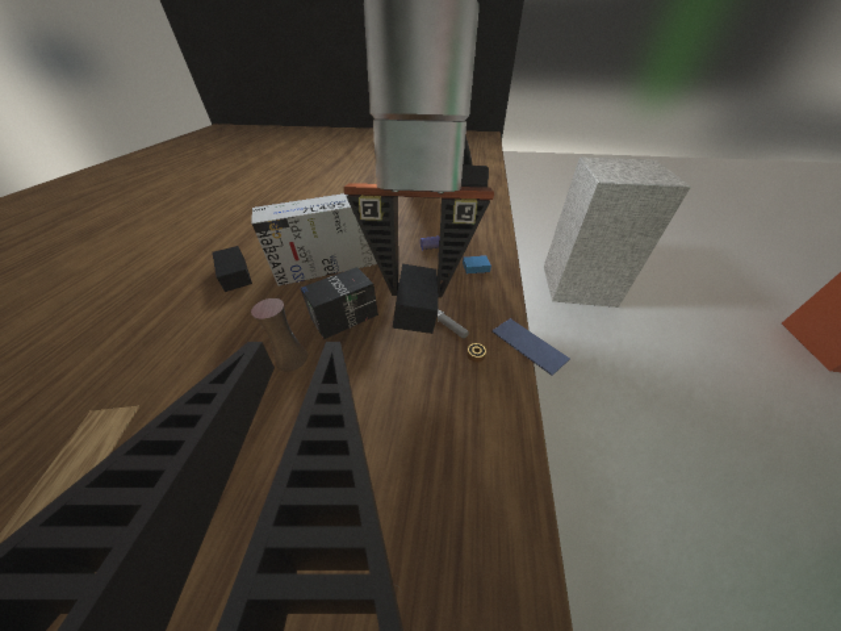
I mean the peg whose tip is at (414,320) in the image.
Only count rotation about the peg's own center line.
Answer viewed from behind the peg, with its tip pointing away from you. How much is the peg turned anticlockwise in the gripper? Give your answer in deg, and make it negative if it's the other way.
8
